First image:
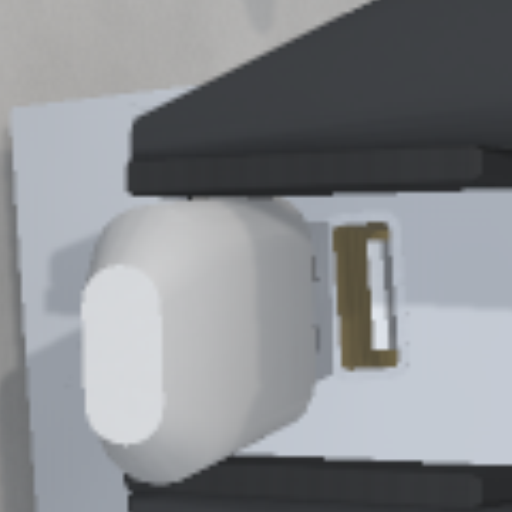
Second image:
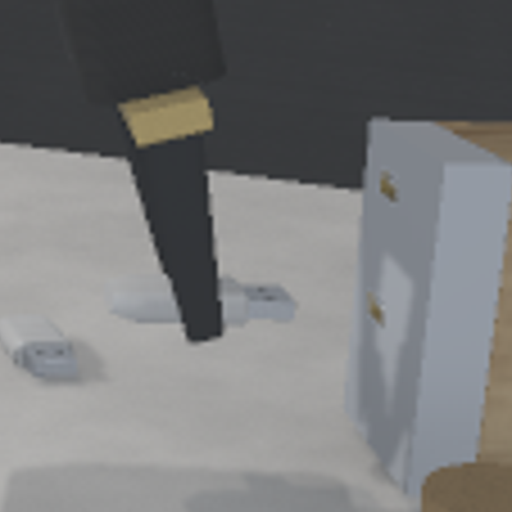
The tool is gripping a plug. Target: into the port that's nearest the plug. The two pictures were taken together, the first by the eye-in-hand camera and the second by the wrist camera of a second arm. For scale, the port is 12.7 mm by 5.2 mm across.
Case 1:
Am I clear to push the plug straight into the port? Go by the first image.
Not yet. Swing the plug's rear end 5° toward the top of the picture and 3° further from the camera, pivoting on its tip. Twist it 4° anticlockwise, as seen from its rear end. Shift the plug 1.5 mm further from the camera. Then slide it straight in.
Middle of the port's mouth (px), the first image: [365, 296]
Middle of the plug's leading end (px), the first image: [304, 298]
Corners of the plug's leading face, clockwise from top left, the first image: [274, 221], [330, 221], [334, 375], [278, 375]
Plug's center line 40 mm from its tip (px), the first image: [137, 350]
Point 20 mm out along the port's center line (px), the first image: [294, 292]
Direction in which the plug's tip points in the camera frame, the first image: [0.33, -0.12, 0.94]
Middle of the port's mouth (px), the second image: [376, 309]
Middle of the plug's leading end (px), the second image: [287, 302]
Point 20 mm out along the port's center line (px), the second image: [294, 308]
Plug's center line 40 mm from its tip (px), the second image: [119, 297]
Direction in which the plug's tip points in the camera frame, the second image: [0.95, -0.01, 0.32]
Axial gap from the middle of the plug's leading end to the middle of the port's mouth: 21.9 mm
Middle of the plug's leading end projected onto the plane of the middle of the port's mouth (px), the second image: [377, 303]
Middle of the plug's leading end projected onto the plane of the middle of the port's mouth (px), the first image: [381, 301]
